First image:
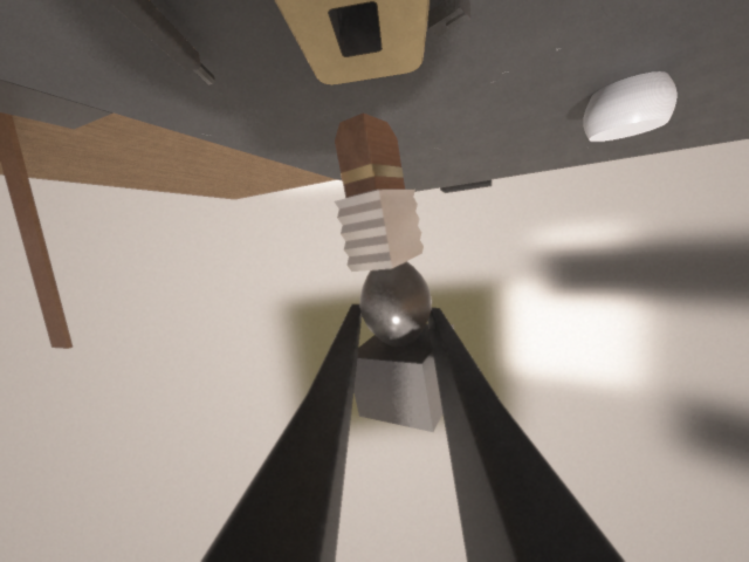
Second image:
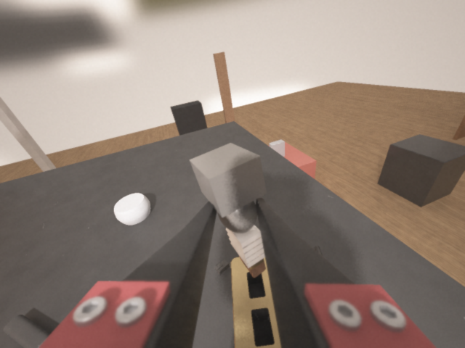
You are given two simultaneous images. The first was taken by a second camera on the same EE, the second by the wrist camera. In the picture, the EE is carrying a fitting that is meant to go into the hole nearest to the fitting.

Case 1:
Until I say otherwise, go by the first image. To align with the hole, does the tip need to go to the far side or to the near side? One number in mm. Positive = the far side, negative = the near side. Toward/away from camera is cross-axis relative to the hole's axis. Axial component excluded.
0

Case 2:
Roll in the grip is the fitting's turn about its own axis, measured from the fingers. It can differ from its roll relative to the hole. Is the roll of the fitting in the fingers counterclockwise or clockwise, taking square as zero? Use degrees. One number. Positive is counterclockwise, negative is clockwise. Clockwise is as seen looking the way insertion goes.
29

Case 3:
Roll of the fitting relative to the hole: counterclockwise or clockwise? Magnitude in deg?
26° counterclockwise

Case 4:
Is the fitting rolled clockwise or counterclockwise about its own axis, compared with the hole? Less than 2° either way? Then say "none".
Counterclockwise

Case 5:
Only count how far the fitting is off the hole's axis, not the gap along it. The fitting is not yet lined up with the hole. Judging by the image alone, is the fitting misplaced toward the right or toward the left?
Toward the left

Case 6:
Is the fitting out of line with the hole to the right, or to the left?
left

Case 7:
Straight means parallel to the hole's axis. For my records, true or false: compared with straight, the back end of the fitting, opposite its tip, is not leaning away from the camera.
False

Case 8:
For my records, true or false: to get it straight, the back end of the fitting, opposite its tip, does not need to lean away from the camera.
True

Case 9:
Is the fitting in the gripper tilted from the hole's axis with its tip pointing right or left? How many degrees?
5° left
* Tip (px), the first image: [364, 122]
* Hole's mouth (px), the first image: [357, 32]
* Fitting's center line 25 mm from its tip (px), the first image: [376, 192]
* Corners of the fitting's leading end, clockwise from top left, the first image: [338, 122], [363, 112], [388, 122], [365, 130]
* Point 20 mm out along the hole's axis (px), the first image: [363, 94]
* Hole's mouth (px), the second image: [255, 283]
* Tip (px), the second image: [253, 267]
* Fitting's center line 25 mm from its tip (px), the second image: [248, 249]
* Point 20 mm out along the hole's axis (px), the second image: [253, 273]
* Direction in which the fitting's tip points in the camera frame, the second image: [0.23, 0.84, 0.49]
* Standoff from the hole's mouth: 30 mm
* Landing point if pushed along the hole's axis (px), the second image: [256, 283]
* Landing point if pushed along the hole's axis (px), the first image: [355, 33]
